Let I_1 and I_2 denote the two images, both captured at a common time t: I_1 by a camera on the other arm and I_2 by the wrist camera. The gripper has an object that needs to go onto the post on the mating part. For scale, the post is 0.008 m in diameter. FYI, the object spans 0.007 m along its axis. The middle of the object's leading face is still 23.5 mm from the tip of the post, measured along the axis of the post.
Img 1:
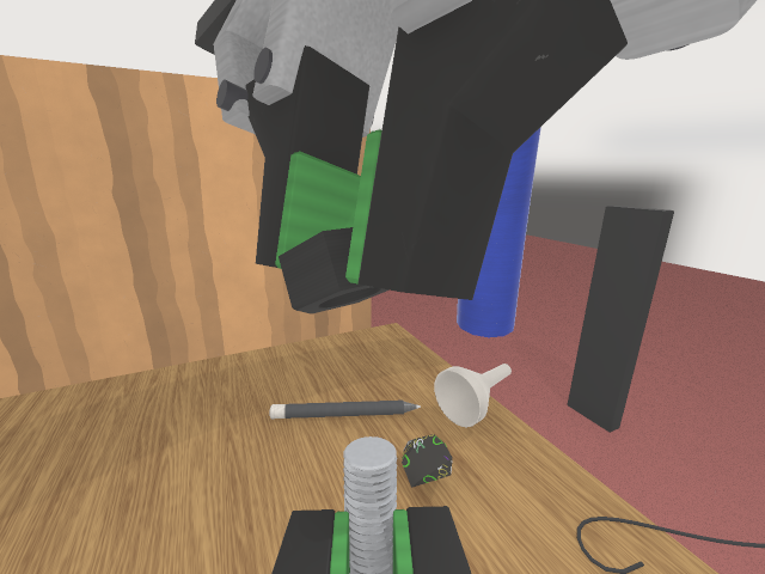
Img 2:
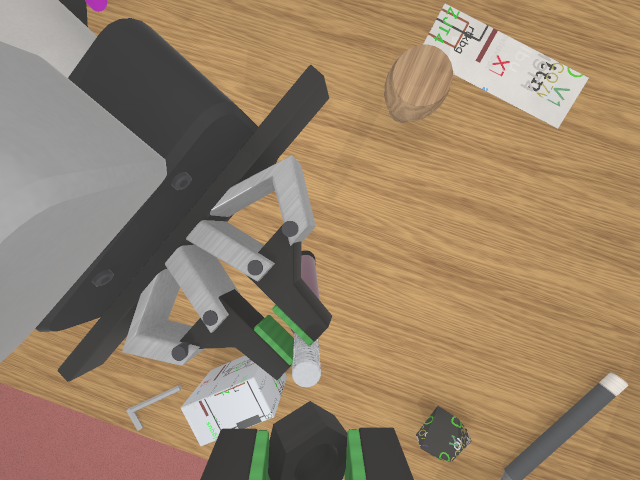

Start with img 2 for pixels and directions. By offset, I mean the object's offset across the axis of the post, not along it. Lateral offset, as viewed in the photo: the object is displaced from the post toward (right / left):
Left
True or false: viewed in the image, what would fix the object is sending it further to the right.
True
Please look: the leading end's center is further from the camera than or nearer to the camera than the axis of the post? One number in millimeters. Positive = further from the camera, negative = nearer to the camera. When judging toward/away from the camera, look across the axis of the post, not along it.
-4
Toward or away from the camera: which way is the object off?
Toward the camera
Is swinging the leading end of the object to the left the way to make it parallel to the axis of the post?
No
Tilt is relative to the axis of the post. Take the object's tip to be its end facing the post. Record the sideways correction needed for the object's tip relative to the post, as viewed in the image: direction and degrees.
Right, 24°
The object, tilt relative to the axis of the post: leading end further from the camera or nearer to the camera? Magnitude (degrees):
Further, 1 deg
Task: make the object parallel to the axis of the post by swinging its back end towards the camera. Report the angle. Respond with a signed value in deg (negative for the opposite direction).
-1
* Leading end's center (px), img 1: x=350, y=297
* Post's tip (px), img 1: x=370, y=450
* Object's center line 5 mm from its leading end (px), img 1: x=339, y=260
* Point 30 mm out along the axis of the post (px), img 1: x=368, y=244
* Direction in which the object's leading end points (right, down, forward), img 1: [0.29, 0.94, -0.15]
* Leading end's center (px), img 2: x=300, y=436
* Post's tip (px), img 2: x=306, y=375
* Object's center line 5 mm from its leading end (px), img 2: x=312, y=458
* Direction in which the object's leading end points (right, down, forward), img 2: [-0.46, -0.17, 0.87]
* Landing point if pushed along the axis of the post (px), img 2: x=301, y=361
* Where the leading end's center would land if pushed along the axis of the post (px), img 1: x=352, y=467
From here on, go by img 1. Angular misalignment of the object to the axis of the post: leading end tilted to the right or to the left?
Right
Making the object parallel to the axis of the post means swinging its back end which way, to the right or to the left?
Right
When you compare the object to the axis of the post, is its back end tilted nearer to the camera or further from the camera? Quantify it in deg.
Further, 19 deg
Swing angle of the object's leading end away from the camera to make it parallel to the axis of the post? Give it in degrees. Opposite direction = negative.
19
